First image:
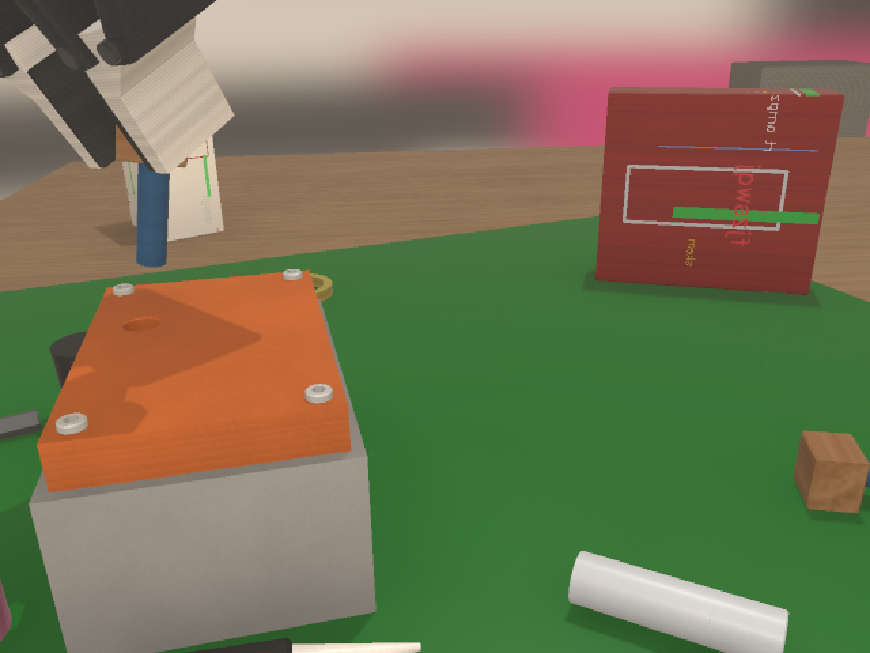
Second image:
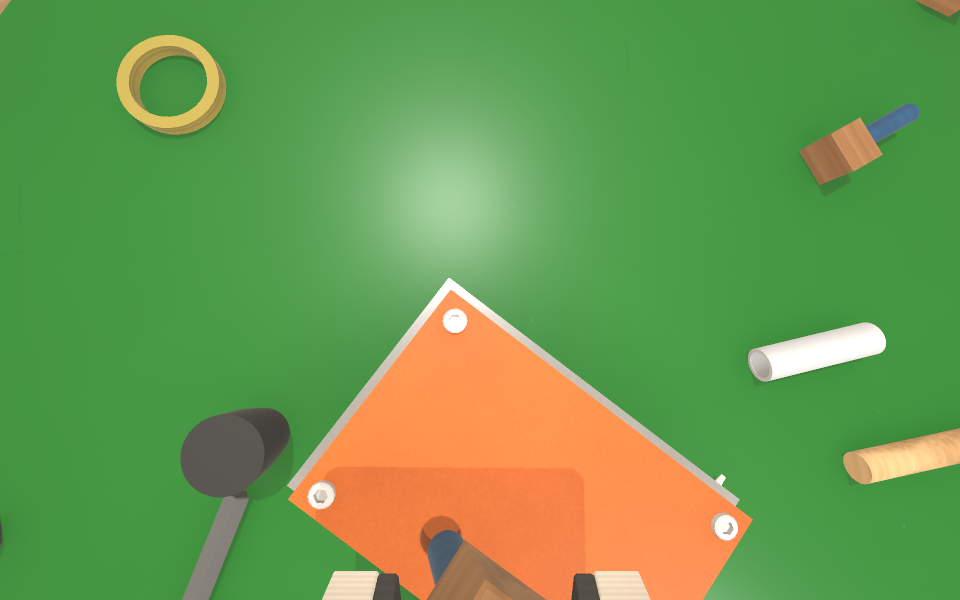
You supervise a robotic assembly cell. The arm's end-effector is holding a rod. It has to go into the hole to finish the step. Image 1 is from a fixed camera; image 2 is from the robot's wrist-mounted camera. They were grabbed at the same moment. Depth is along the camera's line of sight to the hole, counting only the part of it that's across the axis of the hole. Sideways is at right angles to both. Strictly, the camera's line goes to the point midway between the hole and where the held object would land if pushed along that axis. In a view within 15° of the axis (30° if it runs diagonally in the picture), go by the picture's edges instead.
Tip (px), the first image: (151, 261)
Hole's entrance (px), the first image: (141, 324)
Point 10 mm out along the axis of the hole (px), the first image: (135, 288)
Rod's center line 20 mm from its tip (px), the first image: (153, 187)
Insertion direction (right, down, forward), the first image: [0.01, 0.92, 0.39]
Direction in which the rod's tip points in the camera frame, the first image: [-0.17, 0.90, 0.40]
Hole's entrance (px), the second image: (440, 537)
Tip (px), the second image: (446, 550)
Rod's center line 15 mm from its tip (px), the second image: (459, 585)
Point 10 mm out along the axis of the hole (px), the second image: (438, 560)
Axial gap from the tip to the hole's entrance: 16 mm
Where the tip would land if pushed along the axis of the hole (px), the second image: (447, 516)
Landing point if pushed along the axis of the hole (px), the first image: (161, 320)
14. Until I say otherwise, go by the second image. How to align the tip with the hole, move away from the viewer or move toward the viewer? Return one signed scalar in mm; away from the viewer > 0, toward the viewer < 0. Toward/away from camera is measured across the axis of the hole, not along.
5
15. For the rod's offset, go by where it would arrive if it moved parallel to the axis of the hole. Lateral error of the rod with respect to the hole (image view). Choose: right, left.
Right
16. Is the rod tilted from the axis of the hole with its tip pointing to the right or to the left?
Left
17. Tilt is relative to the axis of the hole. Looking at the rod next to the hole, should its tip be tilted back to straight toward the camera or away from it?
Its tip should be tilted back toward the camera.
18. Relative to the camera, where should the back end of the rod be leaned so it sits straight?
Away from the camera
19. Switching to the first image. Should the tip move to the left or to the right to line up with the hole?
Left
